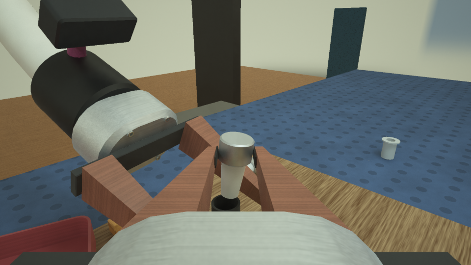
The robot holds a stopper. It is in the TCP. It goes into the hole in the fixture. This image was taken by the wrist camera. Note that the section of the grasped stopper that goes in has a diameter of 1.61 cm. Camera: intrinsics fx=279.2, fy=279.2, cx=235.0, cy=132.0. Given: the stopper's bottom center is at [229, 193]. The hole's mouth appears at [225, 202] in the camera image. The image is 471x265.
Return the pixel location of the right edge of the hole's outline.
[238, 202]
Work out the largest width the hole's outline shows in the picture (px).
25 px
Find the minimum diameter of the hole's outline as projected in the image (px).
15 px
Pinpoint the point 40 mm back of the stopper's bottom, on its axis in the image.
[236, 141]
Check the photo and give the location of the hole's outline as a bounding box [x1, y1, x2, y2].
[213, 195, 238, 210]
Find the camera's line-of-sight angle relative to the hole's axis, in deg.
54 degrees
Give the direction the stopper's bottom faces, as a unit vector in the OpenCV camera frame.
[-0.13, 0.92, 0.38]
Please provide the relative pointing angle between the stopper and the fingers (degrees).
84 degrees
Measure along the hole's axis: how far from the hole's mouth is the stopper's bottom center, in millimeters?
3.7 mm
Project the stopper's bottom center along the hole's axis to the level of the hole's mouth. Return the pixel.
[229, 197]
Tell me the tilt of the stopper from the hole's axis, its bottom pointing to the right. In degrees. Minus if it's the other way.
-8
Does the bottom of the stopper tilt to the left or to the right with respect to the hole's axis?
left
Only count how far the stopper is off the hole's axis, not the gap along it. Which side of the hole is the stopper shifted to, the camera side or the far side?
The far side, 5.1 mm.
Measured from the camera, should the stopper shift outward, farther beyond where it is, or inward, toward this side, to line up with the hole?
Inward
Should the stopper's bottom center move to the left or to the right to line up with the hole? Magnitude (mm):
left, 2.7 mm
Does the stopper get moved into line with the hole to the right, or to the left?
left
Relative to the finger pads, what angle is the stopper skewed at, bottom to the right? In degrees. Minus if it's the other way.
-7
